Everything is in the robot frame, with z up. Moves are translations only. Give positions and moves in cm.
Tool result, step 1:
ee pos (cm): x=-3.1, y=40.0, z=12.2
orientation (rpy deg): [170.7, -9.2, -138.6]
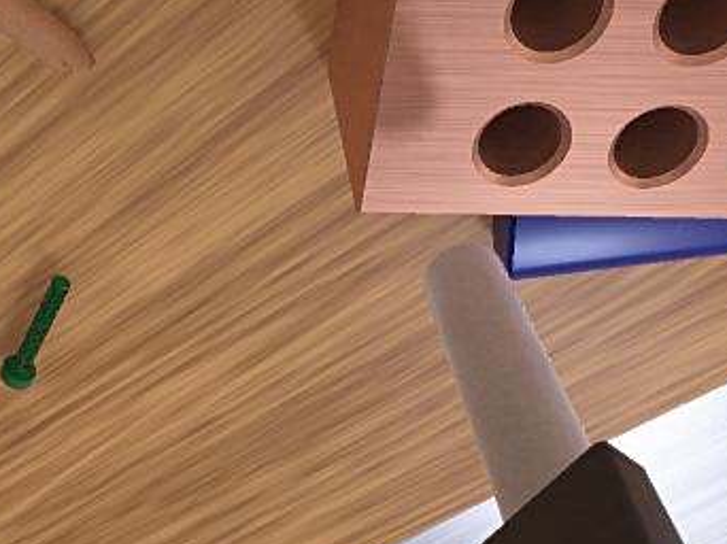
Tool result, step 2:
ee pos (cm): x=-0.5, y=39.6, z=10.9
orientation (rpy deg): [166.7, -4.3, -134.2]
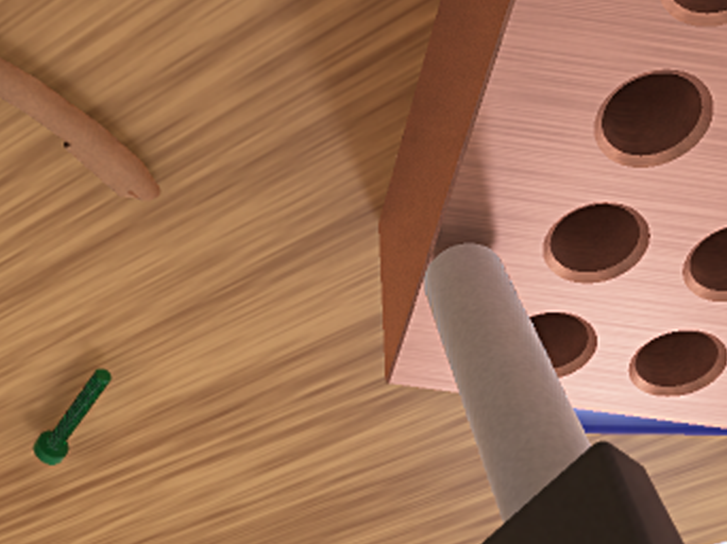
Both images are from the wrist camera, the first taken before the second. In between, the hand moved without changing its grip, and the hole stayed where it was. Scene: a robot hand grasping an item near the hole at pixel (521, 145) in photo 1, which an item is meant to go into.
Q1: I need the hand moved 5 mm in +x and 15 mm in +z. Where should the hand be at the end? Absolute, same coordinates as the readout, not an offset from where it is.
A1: x=0.0, y=39.6, z=12.4

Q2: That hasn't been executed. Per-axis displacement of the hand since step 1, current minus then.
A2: x=2.6, y=-0.4, z=-1.3

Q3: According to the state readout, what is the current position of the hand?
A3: x=-0.5, y=39.6, z=10.9
